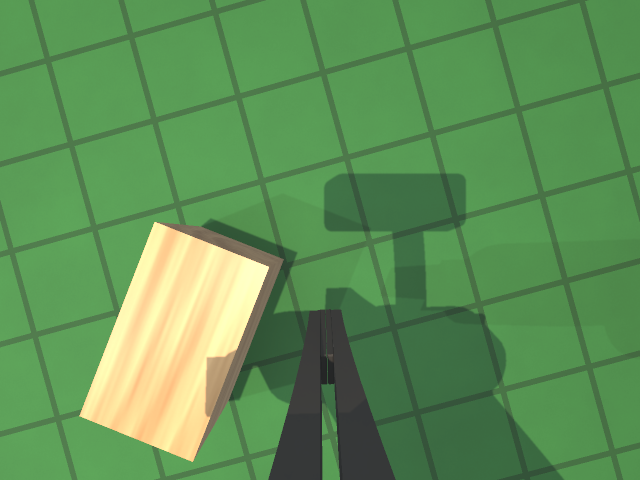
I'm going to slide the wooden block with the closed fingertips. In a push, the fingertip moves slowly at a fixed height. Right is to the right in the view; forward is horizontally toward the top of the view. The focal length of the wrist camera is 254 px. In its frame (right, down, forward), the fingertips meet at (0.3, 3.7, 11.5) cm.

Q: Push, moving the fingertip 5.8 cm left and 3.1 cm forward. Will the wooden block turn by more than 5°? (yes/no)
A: yes

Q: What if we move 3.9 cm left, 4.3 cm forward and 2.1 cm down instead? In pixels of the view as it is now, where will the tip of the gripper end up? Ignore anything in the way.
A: (253, 228)

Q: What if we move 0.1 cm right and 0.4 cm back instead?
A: (327, 330)
